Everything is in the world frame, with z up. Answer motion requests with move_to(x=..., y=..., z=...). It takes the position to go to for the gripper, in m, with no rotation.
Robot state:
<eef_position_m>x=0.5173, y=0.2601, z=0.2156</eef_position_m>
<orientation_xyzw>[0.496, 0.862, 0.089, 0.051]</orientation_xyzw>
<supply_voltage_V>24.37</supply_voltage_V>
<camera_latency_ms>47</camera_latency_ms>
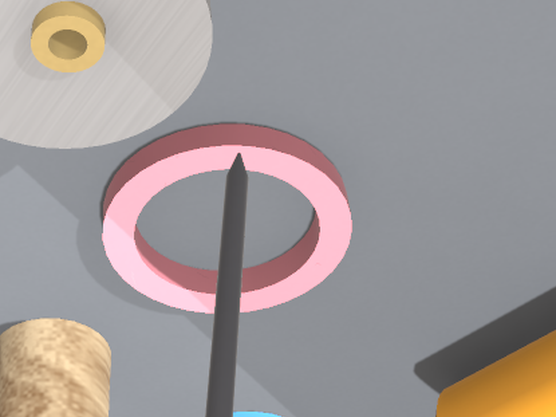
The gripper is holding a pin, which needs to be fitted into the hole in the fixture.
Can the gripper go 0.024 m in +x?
move_to(x=0.5413, y=0.2601, z=0.2156)
